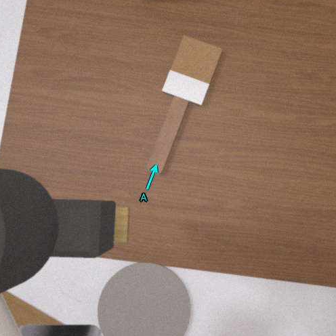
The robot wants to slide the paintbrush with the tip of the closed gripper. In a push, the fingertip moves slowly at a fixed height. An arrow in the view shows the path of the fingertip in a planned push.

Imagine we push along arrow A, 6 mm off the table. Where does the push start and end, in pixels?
From (147, 188) to (155, 166)

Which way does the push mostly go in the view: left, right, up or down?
up

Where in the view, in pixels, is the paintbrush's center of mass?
(183, 94)

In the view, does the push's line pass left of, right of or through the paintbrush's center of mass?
Through it

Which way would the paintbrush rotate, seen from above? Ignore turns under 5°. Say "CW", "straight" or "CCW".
straight
